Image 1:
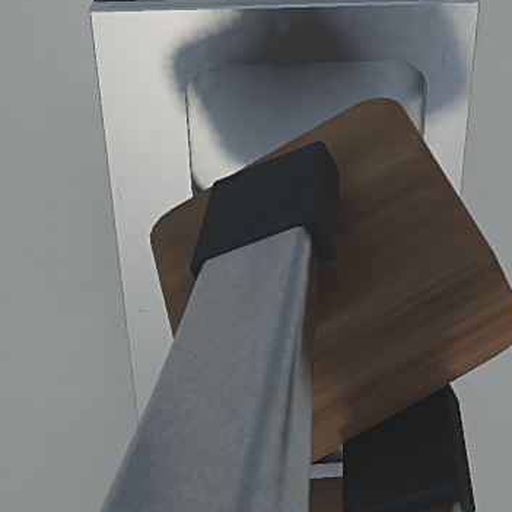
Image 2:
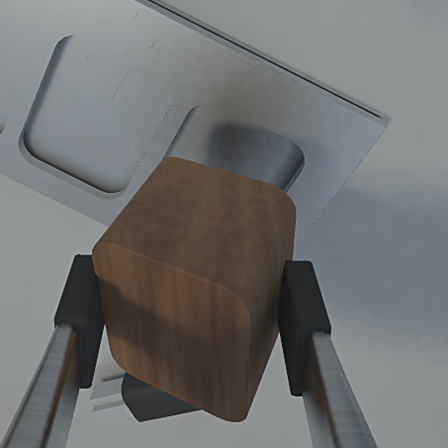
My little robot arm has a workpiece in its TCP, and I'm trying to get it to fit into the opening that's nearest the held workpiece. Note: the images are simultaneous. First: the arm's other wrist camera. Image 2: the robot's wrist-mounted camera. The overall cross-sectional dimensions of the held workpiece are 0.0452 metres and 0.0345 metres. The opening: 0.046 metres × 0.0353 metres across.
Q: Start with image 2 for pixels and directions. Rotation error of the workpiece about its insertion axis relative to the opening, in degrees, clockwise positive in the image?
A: -25.4
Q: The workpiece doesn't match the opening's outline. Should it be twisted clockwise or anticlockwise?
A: clockwise
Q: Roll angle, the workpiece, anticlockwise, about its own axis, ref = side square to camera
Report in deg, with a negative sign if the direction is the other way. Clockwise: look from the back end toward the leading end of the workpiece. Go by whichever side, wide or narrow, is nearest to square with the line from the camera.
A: +19.8
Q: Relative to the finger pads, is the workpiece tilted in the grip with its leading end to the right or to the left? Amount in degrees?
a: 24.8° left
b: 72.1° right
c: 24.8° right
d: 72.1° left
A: c
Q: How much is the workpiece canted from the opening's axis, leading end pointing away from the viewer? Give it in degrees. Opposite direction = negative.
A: -11.2
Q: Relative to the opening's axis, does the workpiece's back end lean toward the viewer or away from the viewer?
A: away
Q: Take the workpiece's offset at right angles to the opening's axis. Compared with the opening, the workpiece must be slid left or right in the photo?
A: Left
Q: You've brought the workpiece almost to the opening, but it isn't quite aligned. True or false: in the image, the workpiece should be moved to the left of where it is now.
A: True
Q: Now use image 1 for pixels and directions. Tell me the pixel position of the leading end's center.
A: (303, 209)
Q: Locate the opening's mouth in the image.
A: (307, 141)
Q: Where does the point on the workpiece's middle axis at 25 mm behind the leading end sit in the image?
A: (360, 342)
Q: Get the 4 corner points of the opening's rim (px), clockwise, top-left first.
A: (183, 66), (429, 59), (418, 209), (193, 219)
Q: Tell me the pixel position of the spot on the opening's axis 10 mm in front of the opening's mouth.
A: (311, 173)
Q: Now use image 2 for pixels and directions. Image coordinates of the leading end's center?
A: (224, 239)
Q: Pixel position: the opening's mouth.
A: (218, 185)
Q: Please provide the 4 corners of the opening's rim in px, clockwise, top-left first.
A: (198, 94), (314, 152), (235, 266), (131, 214)
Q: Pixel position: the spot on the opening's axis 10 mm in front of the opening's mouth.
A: (214, 206)
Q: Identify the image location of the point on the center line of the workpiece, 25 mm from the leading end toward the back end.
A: (178, 321)
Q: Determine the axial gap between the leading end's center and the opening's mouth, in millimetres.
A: 24.1 mm
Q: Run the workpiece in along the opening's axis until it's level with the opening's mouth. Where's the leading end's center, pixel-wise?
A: (231, 184)
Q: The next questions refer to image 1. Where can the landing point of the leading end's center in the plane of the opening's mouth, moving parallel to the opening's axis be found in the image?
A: (295, 128)
